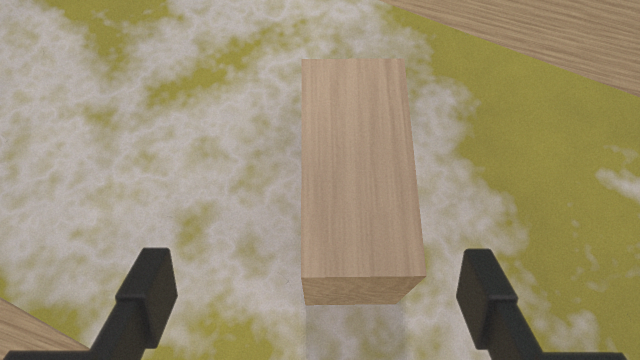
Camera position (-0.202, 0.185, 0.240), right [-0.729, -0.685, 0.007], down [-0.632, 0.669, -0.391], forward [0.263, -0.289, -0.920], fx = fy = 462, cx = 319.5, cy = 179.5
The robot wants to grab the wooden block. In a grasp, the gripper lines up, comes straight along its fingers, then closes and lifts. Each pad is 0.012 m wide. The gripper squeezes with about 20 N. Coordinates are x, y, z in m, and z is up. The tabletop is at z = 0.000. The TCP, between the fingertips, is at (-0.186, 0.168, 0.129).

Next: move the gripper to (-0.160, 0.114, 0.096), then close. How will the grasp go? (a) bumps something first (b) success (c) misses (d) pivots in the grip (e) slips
c

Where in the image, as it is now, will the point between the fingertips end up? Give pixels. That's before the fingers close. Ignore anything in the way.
(368, 132)

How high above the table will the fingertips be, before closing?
0.096 m
